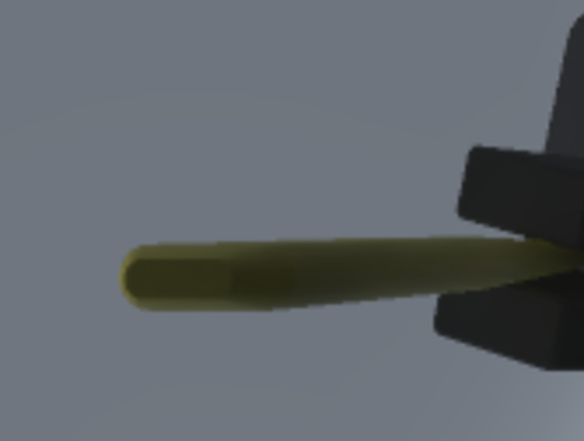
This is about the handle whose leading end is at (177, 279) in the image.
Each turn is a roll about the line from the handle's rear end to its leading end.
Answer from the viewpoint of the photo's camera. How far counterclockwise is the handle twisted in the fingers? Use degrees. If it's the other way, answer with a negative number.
13
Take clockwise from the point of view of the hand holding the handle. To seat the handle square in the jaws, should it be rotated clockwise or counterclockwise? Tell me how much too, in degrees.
Counterclockwise, 13°
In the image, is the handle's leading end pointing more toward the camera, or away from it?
Toward
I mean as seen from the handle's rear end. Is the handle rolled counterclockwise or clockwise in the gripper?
Clockwise
